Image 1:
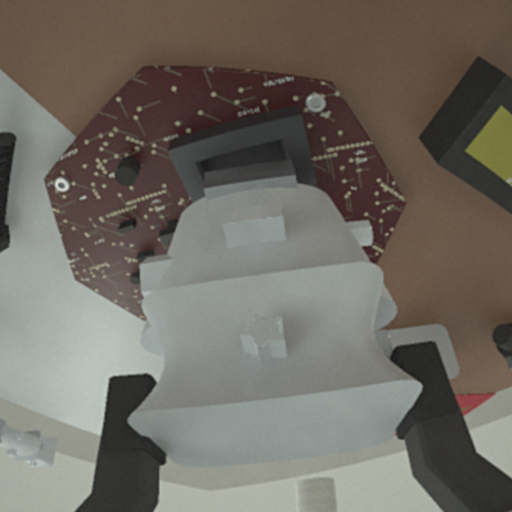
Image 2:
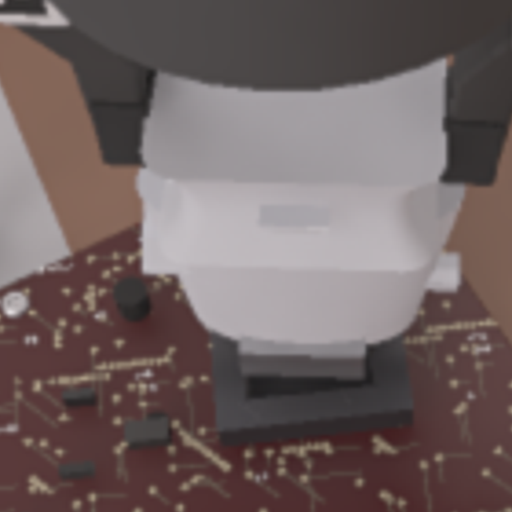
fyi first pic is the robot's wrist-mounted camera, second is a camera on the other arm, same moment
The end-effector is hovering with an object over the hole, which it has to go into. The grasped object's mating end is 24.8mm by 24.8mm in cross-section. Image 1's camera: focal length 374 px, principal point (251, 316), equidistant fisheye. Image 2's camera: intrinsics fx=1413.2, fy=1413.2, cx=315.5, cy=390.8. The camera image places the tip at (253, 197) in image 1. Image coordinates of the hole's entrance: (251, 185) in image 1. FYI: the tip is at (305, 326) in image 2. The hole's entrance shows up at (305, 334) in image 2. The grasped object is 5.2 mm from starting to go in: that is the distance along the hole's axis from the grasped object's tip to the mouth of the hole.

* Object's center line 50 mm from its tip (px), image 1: (268, 332)
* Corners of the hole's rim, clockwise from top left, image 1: (198, 163), (281, 141), (299, 207), (225, 224)
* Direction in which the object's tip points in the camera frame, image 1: [-0.06, -0.79, 0.60]
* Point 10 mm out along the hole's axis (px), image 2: (302, 310)
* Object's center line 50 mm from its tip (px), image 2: (300, 181)
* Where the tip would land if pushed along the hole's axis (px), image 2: (306, 338)
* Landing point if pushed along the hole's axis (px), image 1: (252, 188)
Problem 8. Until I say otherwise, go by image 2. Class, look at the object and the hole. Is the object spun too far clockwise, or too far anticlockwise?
clockwise
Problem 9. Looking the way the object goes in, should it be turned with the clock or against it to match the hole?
Against it
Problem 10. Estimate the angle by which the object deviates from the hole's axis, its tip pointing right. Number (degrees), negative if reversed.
-3
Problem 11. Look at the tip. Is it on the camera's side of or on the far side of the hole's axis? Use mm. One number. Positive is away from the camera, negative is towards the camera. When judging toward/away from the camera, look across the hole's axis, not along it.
-1.1
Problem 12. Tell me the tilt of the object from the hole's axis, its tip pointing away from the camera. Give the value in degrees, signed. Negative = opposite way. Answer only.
0
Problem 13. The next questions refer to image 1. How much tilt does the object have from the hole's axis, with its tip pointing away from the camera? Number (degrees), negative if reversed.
1
